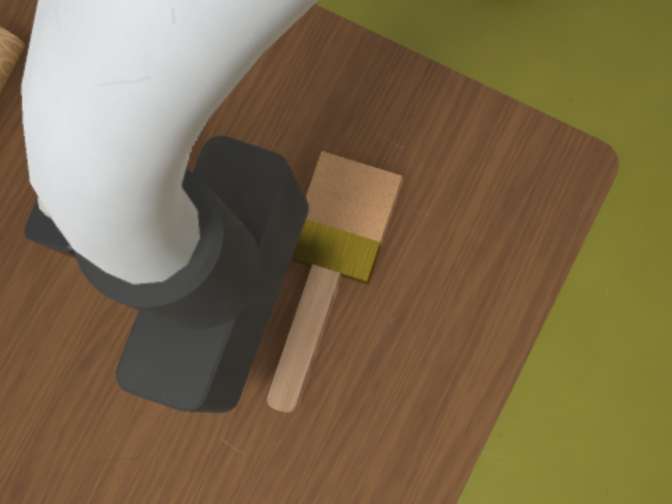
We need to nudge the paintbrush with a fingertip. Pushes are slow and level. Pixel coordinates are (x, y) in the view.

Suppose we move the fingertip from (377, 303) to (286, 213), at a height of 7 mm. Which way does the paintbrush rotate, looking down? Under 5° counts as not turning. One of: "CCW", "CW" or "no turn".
CW
